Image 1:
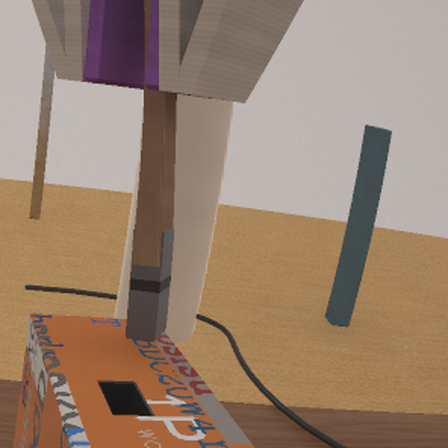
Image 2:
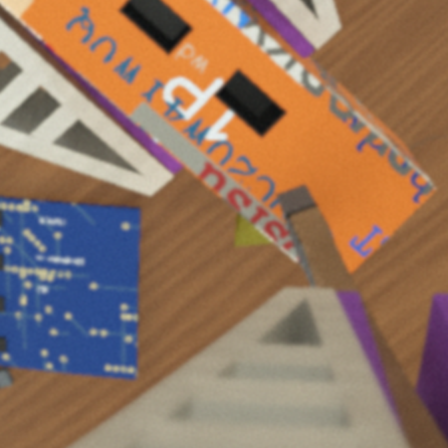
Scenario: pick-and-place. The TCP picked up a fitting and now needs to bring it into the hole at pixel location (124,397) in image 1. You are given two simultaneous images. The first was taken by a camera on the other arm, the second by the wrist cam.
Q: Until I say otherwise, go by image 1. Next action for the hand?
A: Tilt the fitting's tail end 4° right and 7° toward the camera, pivoting on its leading end. Turn it 29° counterclockwise, as seen from its tail end. Move the fitting 1 mm left and 11 mm toward the camera. Then guide it straight in.
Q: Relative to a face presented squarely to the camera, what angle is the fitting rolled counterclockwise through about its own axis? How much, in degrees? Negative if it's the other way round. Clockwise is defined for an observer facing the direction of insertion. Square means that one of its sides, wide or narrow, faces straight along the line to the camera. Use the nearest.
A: -11
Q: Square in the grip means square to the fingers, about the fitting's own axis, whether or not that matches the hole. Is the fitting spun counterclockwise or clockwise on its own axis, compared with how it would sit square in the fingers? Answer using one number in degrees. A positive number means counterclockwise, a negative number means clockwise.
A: 22
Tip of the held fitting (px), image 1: (146, 334)
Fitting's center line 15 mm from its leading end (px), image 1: (158, 172)
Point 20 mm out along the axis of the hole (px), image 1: (164, 141)
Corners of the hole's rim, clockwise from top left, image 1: (98, 380), (134, 382), (152, 415), (113, 414)
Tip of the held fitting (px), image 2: (298, 213)
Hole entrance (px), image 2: (250, 103)
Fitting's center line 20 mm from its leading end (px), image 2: (357, 332)
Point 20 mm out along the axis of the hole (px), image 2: (262, 177)
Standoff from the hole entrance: 2 mm
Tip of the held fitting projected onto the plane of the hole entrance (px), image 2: (296, 206)
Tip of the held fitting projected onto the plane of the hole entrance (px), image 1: (143, 350)
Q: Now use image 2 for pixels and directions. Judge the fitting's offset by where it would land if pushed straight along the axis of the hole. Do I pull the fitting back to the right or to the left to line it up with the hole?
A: left
